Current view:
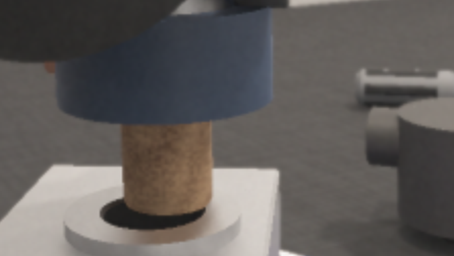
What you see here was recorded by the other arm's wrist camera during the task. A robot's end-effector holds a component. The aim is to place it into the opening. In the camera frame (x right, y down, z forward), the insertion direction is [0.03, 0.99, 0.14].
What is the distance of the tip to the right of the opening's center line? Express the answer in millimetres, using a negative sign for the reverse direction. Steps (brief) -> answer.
Tip at (168, 199), opening at (152, 210)
Gap along the axis ≈ 0.2 mm
Pushed straight in, it lands at (168, 200)
Its miss has a component of 16.3 px right
Scale that way ≈ 5.14 px/mm
Offset = 16.3 / 5.14 = 3.2 mm
=> 3.2

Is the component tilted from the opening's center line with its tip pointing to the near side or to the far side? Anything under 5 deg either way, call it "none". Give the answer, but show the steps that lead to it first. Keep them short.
Tip at (168, 199)
30 mm back along its center line: (163, 50)
If it were straight, that would be at (163, 50)
The difference has a component of 0.0 px to the near side
At about 0.92 px/mm, that's 0.0 / 0.92 = 0.0 mm
Its top leans asin(0.0 / 30) = 0° that way
=> none

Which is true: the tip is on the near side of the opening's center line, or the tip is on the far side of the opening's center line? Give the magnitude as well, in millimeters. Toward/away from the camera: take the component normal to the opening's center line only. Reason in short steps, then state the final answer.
Tip at (168, 199), opening at (152, 210)
Gap along the axis ≈ 0.2 mm
Pushed straight in, it lands at (168, 200)
Its miss has a component of 9.3 px to the far side
Scale that way ≈ 1.77 px/mm
Offset = 9.3 / 1.77 = 5.3 mm
=> 5.3 mm to the far side

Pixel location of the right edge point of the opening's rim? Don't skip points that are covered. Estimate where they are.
(201, 208)

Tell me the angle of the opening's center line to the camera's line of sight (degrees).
70
